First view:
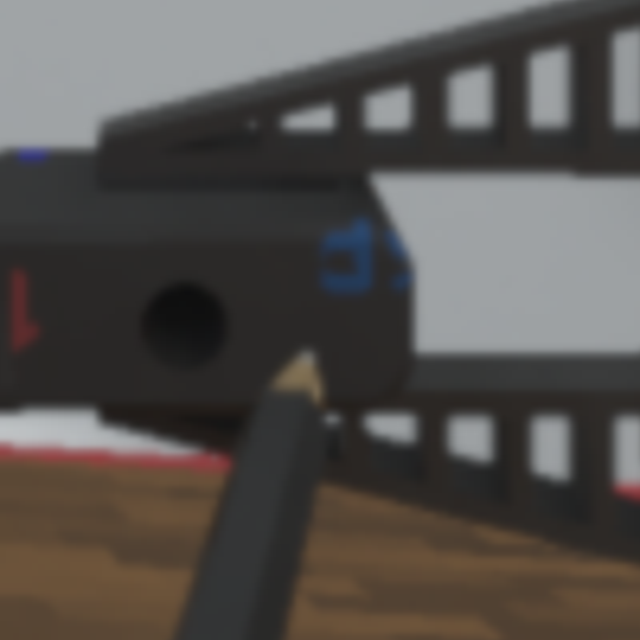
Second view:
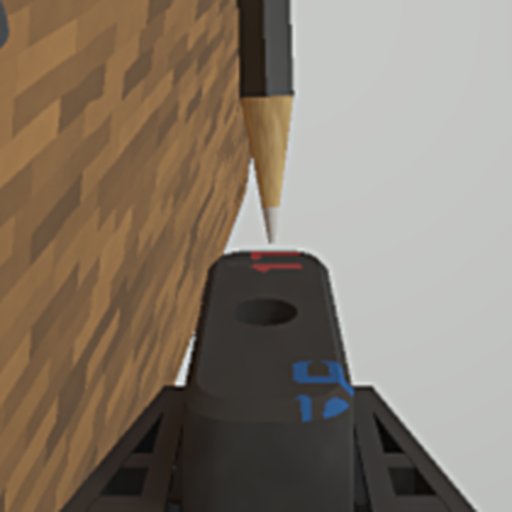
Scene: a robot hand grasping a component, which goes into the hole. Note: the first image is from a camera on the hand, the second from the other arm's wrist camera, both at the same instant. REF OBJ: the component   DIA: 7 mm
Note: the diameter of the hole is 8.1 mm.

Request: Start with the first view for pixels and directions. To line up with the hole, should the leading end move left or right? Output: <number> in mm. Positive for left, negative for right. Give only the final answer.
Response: 10.3
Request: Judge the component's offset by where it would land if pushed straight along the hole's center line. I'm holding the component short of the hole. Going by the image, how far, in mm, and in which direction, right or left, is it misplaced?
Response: 10.3 mm, right
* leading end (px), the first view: [306, 356]
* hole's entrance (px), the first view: [184, 326]
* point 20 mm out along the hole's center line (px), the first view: [189, 398]
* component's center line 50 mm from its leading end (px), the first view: [231, 629]
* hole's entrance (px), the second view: [264, 311]
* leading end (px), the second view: [271, 243]
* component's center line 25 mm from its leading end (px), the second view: [264, 16]
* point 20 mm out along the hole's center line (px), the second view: [264, 149]
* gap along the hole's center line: 11.9 mm
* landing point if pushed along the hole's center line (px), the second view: [271, 351]
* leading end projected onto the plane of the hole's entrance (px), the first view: [296, 316]
